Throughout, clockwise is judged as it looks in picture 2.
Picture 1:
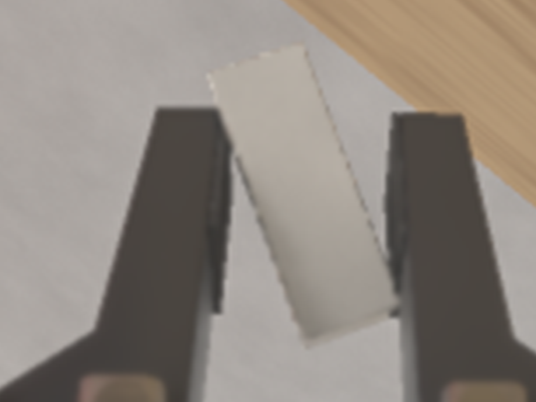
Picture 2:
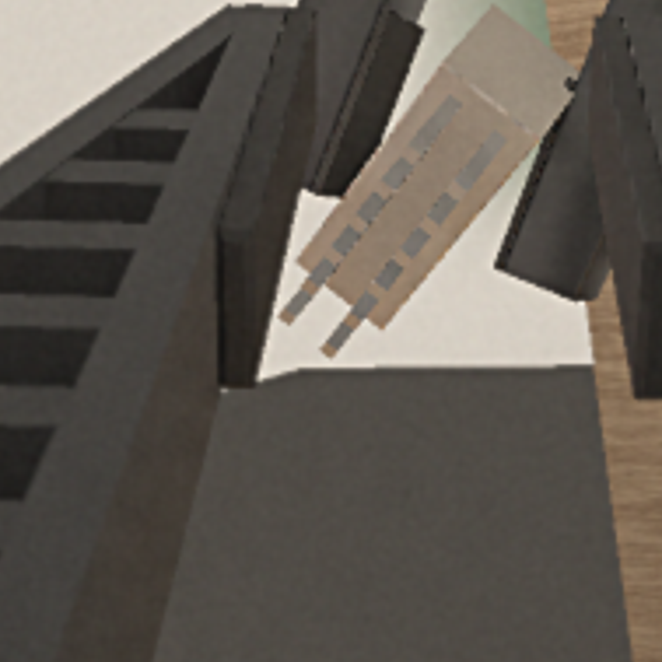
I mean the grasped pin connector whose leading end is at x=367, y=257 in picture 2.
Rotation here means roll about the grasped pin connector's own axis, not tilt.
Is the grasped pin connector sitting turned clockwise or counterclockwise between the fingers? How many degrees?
Clockwise, 21°
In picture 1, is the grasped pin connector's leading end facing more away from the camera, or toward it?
Away
